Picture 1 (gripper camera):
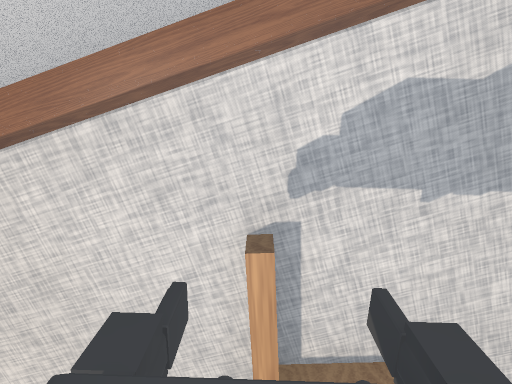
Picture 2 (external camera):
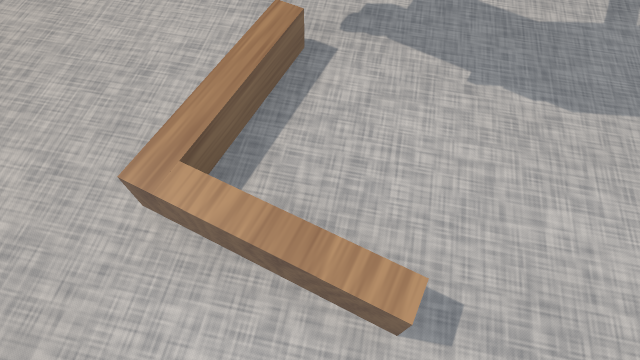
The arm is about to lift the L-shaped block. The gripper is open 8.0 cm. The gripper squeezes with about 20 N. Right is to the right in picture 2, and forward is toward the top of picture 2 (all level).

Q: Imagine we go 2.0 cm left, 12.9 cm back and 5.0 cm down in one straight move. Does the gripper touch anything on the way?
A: No
